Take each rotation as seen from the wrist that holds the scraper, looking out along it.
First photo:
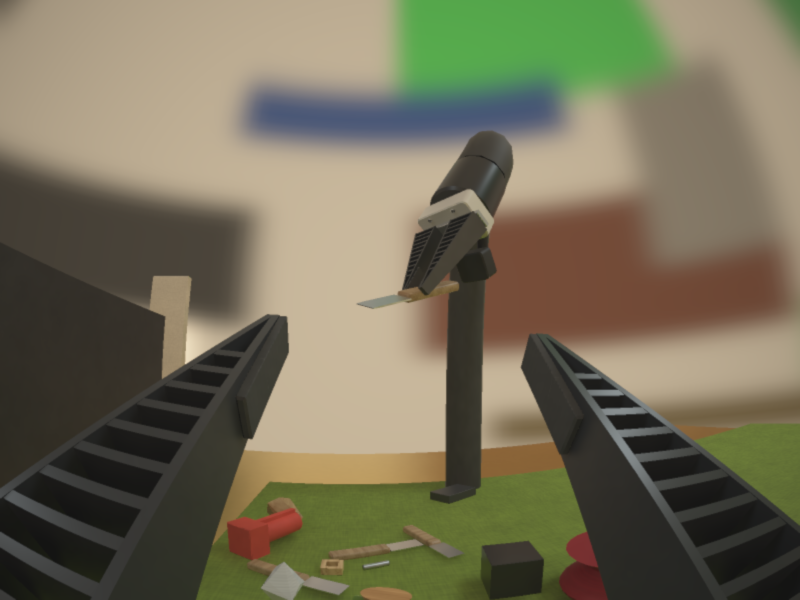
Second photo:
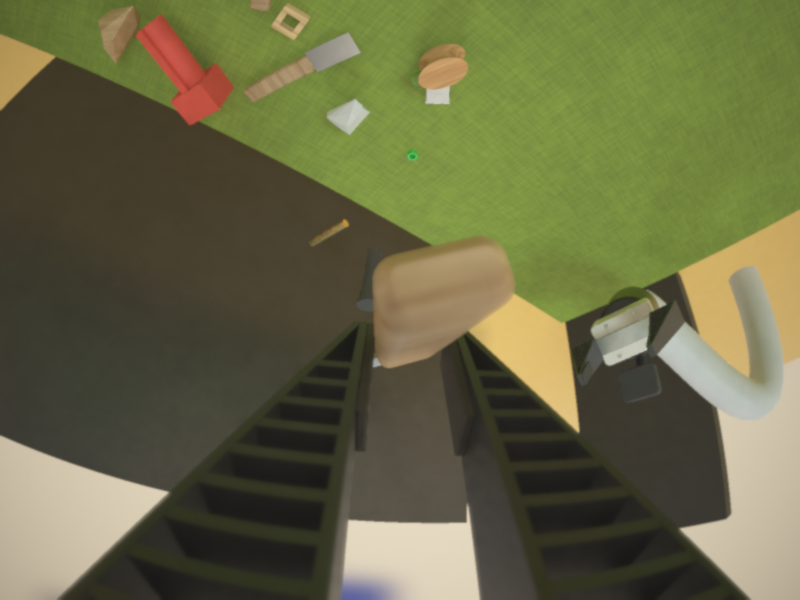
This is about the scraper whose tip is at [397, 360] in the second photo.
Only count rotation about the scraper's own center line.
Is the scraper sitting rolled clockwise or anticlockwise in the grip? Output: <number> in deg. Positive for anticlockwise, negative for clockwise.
+18.8
